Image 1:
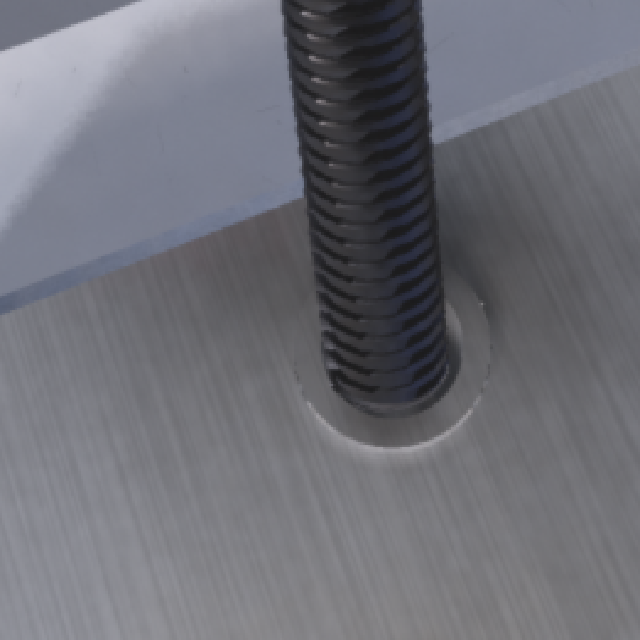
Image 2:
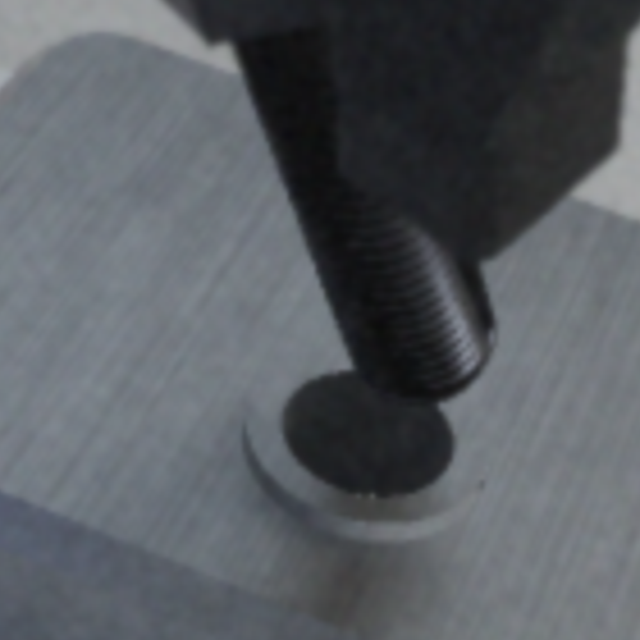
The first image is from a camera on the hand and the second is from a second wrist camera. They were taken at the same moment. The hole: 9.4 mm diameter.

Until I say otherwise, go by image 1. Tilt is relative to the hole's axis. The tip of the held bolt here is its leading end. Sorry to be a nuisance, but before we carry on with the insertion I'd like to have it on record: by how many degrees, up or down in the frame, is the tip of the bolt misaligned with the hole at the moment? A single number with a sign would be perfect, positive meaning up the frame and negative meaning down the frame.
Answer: -31°
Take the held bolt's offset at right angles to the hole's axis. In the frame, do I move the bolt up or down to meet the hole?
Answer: up
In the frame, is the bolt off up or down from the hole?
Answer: down
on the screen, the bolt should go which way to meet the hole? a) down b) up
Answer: b
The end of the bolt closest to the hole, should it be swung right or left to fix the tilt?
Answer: It should be swung left.
